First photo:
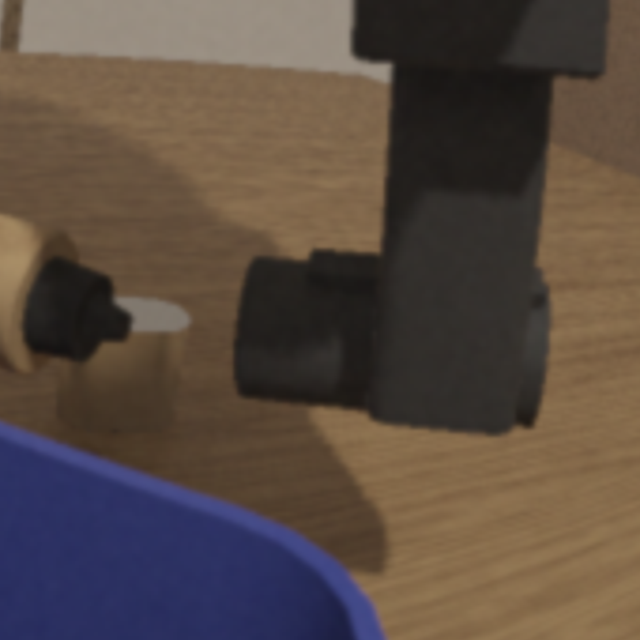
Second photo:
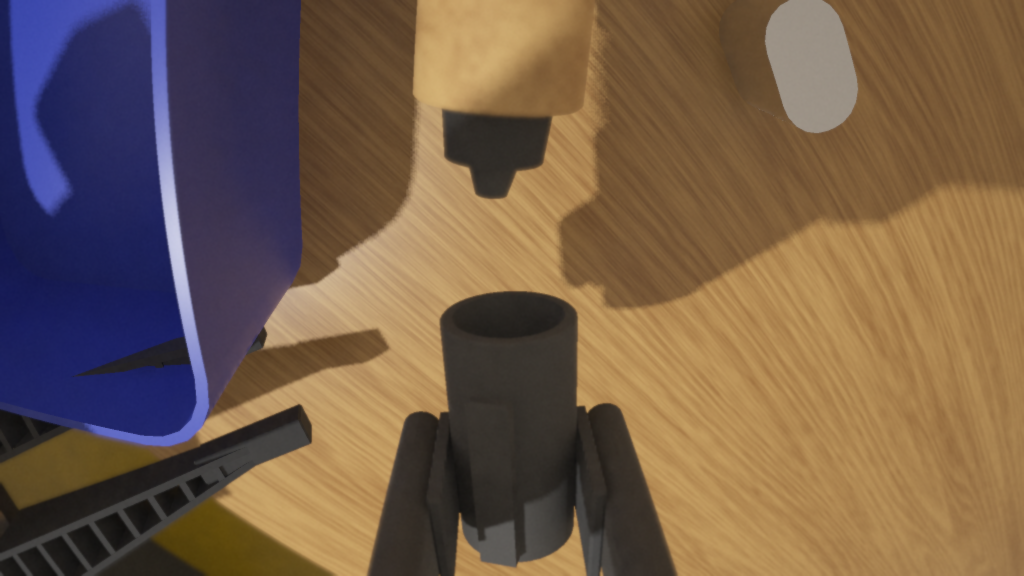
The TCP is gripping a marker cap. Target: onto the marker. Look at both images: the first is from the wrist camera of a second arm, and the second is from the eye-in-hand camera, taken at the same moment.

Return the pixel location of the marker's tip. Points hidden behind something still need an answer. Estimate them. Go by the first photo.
(126, 328)

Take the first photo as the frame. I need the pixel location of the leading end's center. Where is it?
(248, 326)

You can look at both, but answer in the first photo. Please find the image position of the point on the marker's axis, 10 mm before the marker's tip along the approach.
(186, 345)

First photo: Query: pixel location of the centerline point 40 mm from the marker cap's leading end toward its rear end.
(515, 353)

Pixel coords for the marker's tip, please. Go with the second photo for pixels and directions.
(491, 193)

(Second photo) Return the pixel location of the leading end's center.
(508, 314)

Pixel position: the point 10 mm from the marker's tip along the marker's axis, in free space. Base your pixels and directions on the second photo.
(486, 255)

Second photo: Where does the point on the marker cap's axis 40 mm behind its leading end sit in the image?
(517, 509)

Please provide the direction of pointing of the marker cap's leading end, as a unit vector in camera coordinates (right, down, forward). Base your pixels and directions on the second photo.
[-0.04, -0.94, -0.34]

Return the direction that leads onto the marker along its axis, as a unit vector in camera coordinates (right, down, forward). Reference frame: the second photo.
[0.08, -0.89, -0.46]

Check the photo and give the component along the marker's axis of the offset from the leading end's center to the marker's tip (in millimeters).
18 mm

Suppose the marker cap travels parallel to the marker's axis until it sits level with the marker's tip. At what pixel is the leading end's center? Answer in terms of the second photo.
(518, 204)

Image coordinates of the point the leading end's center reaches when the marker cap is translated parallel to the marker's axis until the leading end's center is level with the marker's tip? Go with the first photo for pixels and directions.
(139, 296)

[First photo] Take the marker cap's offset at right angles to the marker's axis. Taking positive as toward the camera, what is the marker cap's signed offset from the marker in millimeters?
-2 mm

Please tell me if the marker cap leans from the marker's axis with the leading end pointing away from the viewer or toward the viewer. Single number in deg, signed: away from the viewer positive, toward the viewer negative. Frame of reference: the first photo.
-3

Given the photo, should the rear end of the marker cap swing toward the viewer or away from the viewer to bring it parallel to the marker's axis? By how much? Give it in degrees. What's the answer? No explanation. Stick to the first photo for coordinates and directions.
toward, 3°

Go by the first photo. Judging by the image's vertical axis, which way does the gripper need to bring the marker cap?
Down

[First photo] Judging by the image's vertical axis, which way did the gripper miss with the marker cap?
Up

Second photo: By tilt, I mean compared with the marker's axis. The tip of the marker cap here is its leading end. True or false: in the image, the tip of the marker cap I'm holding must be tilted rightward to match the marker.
True
